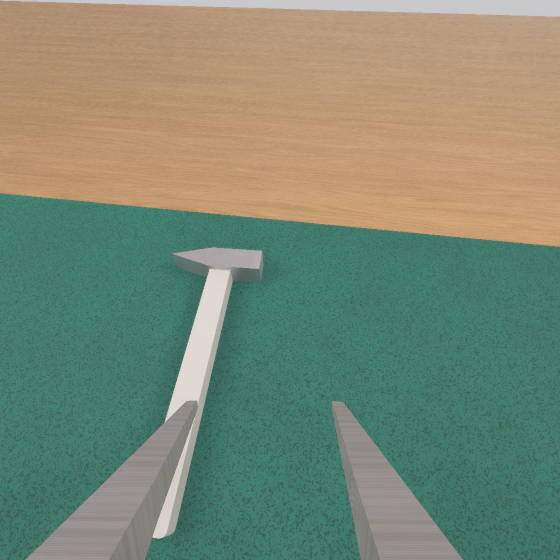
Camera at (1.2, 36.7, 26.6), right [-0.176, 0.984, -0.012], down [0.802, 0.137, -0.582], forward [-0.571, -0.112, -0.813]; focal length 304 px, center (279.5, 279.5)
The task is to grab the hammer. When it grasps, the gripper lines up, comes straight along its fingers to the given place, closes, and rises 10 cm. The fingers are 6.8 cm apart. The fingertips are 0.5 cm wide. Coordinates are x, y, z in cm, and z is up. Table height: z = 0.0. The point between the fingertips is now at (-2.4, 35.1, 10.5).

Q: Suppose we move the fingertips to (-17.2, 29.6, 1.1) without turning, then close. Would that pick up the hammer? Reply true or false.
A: false
